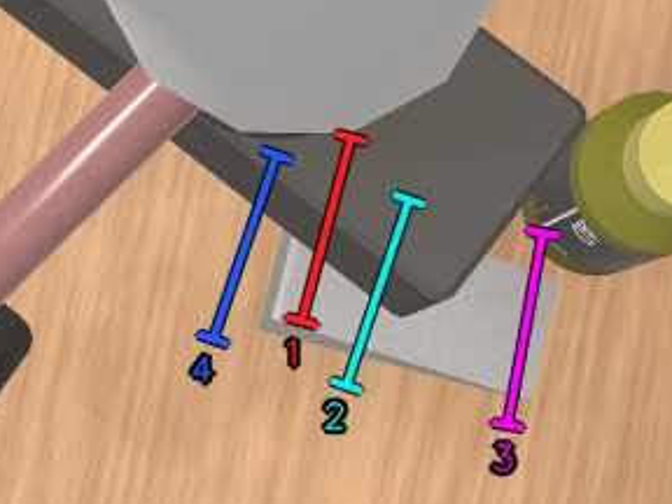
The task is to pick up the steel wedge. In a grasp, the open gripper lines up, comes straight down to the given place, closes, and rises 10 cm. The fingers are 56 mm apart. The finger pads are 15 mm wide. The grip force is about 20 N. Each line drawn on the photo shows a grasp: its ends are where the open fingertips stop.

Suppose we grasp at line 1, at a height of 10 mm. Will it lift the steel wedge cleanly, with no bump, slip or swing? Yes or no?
No
